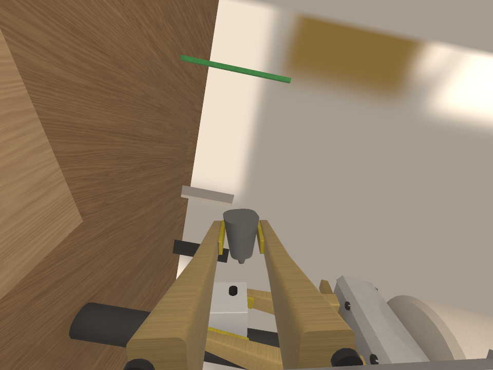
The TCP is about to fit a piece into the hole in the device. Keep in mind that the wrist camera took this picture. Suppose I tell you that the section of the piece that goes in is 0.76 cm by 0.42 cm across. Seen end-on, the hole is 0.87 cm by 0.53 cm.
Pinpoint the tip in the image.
[240, 260]
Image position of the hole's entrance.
[233, 290]
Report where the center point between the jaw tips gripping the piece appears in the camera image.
[240, 225]
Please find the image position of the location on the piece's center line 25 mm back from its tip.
[240, 221]
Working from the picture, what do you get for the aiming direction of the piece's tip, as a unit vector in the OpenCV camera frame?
[0.00, 0.98, 0.21]
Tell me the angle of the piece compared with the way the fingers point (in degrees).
90°
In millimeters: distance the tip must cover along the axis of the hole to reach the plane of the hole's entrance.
21 mm
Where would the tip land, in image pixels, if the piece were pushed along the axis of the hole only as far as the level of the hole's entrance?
[240, 292]
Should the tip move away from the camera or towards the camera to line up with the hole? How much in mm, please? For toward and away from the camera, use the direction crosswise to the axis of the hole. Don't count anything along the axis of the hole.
Away, 2 mm
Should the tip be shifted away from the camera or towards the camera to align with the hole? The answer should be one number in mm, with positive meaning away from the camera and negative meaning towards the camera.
2
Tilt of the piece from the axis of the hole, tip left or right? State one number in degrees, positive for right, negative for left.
2
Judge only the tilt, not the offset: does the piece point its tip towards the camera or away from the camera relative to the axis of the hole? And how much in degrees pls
Away, 2°
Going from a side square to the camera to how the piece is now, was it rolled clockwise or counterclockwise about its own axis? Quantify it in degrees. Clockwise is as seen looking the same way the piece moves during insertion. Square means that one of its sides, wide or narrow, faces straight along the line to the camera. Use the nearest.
Counterclockwise, 11°
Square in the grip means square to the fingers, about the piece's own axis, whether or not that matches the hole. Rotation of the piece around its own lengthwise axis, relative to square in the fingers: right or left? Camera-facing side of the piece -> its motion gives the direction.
Right
